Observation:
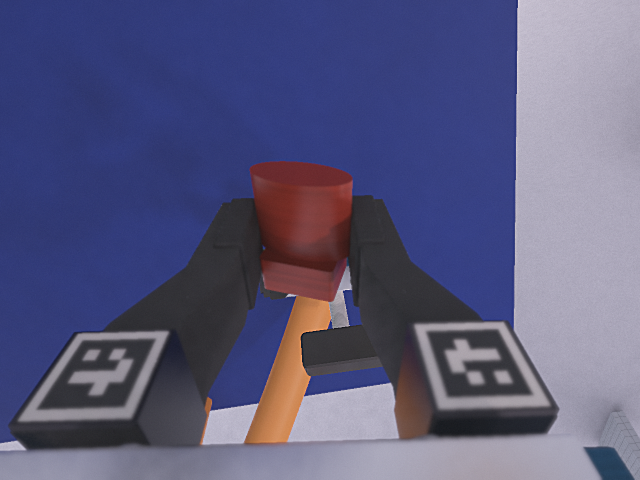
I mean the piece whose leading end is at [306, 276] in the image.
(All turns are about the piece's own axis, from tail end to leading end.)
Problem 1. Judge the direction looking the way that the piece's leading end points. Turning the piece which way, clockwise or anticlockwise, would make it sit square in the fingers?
anticlockwise

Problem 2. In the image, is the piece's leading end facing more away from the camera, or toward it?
away

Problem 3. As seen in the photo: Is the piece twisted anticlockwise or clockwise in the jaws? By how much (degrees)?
17° clockwise

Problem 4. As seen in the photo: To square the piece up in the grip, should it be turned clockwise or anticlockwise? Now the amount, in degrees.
17° anticlockwise

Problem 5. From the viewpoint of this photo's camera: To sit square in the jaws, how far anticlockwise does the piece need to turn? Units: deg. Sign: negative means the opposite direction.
17
